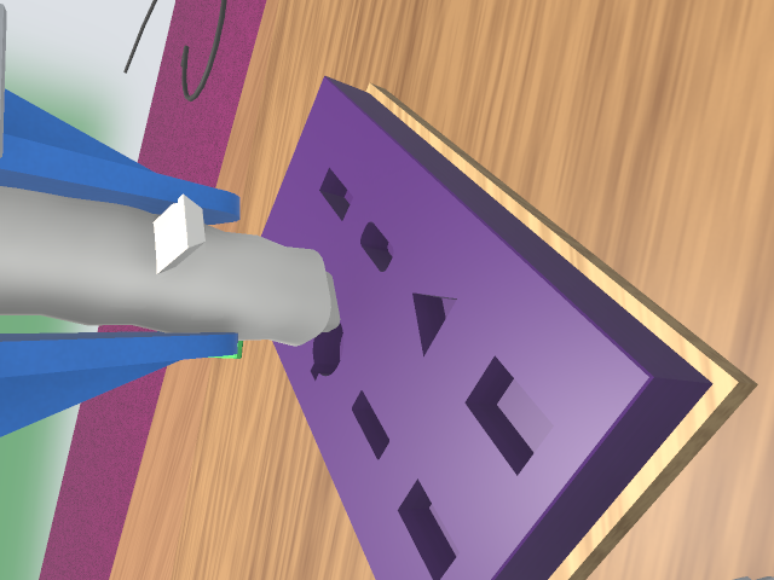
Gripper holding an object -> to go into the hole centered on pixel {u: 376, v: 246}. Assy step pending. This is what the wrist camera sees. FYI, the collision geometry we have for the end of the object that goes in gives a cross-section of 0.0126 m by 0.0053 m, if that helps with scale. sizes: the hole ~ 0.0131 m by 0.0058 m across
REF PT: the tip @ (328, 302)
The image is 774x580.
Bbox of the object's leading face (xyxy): [317, 274, 340, 330]
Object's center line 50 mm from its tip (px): (72, 257)
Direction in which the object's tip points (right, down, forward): [0.68, 0.14, 0.72]
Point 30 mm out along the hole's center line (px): (232, 213)
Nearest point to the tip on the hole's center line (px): (357, 242)
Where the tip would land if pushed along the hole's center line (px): (346, 304)
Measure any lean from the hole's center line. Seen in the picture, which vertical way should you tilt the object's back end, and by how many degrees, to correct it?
Down, 1.7°
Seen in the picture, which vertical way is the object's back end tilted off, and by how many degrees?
Up, 1.7°
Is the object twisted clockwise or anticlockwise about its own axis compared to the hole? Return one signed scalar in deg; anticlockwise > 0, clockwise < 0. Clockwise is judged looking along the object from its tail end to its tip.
-30.2
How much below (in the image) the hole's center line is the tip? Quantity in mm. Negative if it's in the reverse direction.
13
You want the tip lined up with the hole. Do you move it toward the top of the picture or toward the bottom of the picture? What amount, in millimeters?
Up, 13 mm
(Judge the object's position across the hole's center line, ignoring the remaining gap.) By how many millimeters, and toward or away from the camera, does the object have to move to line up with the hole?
7 mm toward the camera.
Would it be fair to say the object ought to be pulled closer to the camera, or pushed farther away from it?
pulled
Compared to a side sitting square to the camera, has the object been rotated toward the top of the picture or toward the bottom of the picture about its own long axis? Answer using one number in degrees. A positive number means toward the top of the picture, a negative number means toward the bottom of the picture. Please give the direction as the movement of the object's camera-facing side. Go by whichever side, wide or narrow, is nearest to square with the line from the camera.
29.5
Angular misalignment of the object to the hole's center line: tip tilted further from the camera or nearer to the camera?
Further
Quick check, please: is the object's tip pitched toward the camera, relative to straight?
No
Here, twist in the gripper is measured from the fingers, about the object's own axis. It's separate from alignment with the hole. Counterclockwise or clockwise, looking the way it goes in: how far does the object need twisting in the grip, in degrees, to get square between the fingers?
clockwise, 22.5 degrees
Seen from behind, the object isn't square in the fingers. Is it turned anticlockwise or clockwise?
anticlockwise
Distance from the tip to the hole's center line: 15 mm
